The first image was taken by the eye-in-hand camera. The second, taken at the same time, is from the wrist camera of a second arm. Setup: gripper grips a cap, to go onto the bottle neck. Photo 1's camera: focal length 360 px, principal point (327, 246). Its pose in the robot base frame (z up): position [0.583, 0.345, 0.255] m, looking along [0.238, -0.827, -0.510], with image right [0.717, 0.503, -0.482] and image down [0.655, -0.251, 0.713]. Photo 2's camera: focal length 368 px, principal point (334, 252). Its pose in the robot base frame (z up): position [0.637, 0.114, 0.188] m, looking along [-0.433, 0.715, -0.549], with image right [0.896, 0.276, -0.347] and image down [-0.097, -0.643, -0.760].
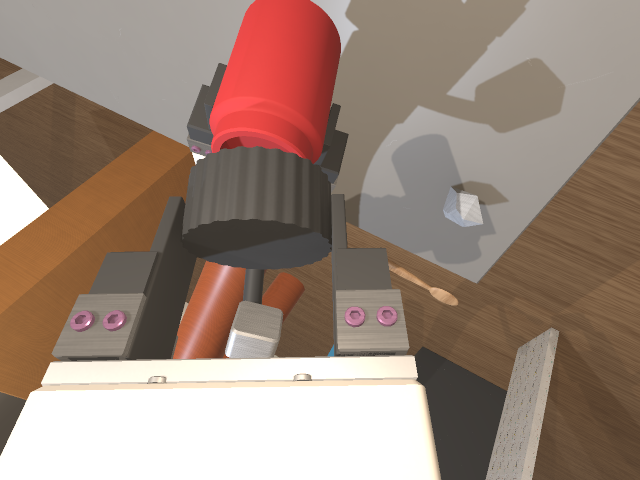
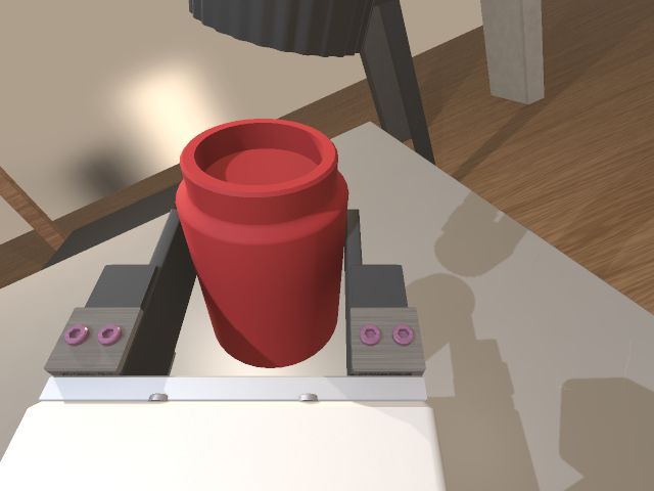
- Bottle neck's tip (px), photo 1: (260, 162)
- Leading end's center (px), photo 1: (262, 187)
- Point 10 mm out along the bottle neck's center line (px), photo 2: (257, 116)
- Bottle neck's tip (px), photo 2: (260, 150)
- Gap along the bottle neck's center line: 26.0 mm
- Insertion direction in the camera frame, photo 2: [-0.05, 0.73, 0.68]
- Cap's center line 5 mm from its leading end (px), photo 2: (282, 6)
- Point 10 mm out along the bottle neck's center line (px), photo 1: (255, 181)
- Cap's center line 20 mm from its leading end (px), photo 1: (259, 238)
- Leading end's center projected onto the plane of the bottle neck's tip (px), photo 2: (284, 113)
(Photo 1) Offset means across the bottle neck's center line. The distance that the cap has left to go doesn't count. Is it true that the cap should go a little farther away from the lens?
Yes
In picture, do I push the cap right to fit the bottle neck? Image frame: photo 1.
No
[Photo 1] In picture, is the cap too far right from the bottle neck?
Yes
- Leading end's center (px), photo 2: (280, 26)
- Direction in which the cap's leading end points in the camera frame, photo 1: [-0.02, -0.94, 0.34]
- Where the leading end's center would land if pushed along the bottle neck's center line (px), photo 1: (276, 130)
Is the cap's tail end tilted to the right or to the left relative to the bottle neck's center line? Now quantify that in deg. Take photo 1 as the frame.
Right, 10°
